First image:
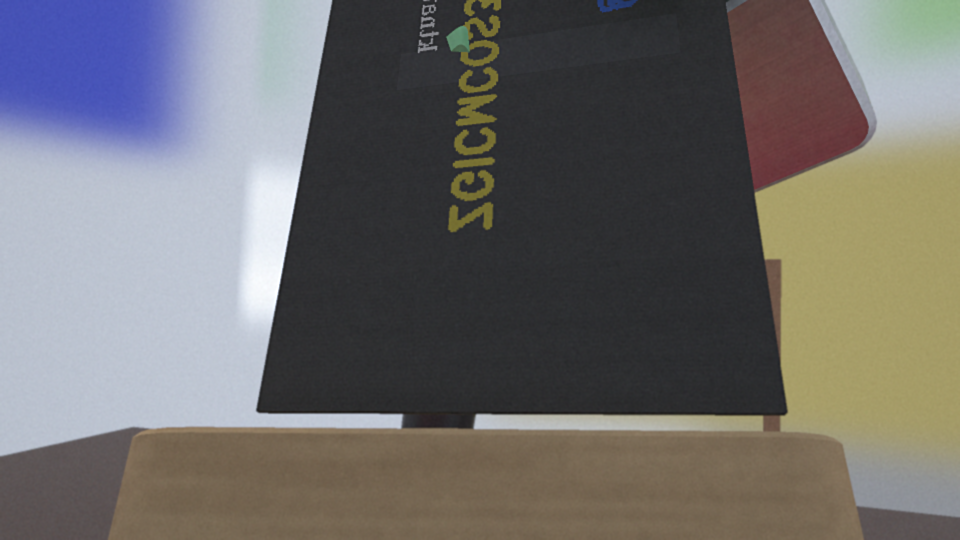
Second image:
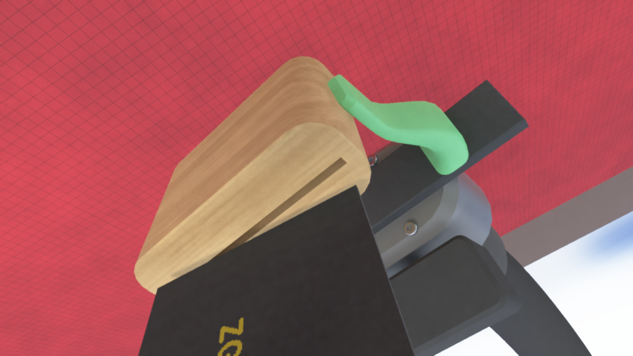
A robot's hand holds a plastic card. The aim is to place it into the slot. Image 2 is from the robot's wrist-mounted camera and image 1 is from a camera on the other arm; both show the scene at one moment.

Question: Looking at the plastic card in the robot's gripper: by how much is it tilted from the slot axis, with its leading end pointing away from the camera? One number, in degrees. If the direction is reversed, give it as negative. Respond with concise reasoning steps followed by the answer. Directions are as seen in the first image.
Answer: Leading end at (494, 414)
50 mm back along its center line: (507, 32)
If it were straight, that would be at (495, 37)
The difference has a component of 5.1 px nearer to the camera
At about 5.71 px/mm, that's 5.1 / 5.71 = 0.9 mm
Its tail end leans asin(0.9 / 50) = 1° that way, so its leading end points further from the camera
Answer: 1
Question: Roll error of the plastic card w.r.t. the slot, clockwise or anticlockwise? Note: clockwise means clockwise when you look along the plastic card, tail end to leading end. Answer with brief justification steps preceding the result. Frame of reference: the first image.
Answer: Across its leading end, its midline runs from (268, 413) to (770, 415)
Matched to the slot, that would run from (244, 404) to (753, 424)
So it's rolled about 12° clockwise
Answer: clockwise
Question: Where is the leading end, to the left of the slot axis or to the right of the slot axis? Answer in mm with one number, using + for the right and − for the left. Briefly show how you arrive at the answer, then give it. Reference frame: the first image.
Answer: Leading end at (494, 414), slot at (497, 445)
Gap along the axis ≈ 3.0 mm
Pushed straight in, it lands at (494, 445)
Its miss has a component of 3.3 px to the left
Scale that way ≈ 10.15 px/mm
Offset = 3.3 / 10.15 = 0.3 mm
Answer: -0.3
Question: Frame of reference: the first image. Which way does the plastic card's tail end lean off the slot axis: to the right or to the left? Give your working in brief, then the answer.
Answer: Leading end at (494, 414)
50 mm back along its center line: (507, 32)
If it were straight, that would be at (495, 37)
The difference has a component of 11.9 px to the right
At about 7.5 px/mm, that's 11.9 / 7.5 = 1.6 mm
Its tail end leans asin(1.6 / 50) = 2° that way, so its leading end points to the left
Answer: right
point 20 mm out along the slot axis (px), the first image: (497, 260)
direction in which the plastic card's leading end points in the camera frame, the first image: [-0.04, 0.92, -0.39]
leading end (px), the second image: (252, 240)
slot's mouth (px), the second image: (253, 230)
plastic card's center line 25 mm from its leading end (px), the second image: (248, 336)
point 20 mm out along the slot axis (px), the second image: (247, 300)
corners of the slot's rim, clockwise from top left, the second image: (177, 286), (339, 158), (345, 163), (183, 289)
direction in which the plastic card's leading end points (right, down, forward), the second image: [-0.11, -0.55, 0.83]
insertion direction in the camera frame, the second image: [-0.07, -0.56, 0.83]
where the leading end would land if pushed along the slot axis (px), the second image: (252, 231)
